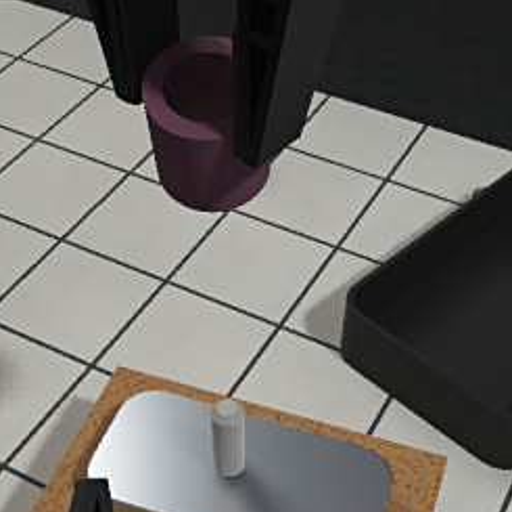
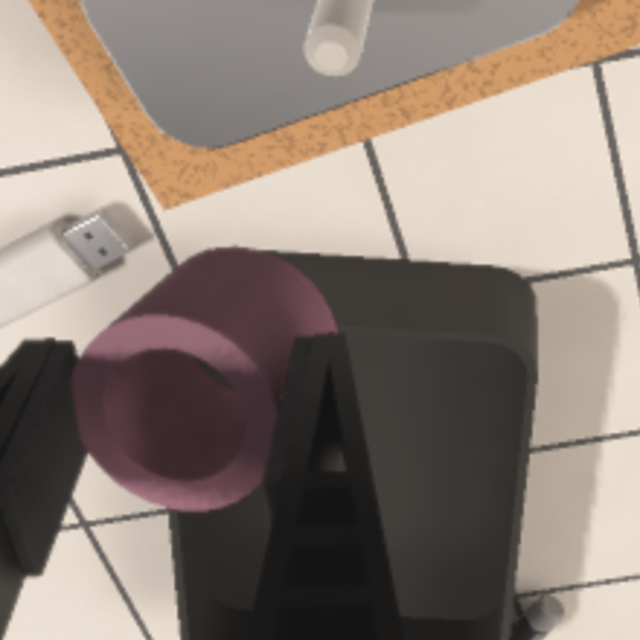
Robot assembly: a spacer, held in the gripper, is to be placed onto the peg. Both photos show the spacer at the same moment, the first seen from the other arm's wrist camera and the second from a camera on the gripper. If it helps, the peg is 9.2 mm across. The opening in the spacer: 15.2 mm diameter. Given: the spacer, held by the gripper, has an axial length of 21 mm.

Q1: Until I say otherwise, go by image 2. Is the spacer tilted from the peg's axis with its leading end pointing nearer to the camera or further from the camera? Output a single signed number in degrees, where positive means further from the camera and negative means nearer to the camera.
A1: +10
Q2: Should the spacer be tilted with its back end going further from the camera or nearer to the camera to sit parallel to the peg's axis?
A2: further
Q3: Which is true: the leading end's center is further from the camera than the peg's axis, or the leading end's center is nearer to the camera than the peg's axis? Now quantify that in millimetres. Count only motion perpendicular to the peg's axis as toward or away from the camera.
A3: nearer, 1.4 mm
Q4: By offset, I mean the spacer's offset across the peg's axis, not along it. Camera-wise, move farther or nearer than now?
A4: Farther
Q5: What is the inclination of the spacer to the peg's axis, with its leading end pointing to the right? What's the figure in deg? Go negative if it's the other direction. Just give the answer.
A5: +13
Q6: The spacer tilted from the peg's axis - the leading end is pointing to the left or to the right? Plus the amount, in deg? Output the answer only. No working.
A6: right, 13 degrees
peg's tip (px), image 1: (227, 408)
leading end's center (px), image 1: (214, 164)
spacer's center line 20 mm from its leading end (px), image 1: (206, 89)
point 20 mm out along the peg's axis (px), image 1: (225, 358)
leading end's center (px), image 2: (246, 335)
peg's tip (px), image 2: (331, 56)
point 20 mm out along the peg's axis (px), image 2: (315, 114)
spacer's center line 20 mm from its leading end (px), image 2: (176, 412)
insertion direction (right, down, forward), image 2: [-0.03, -0.58, 0.82]
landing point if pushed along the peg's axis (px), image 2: (326, 46)
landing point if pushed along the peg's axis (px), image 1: (224, 413)
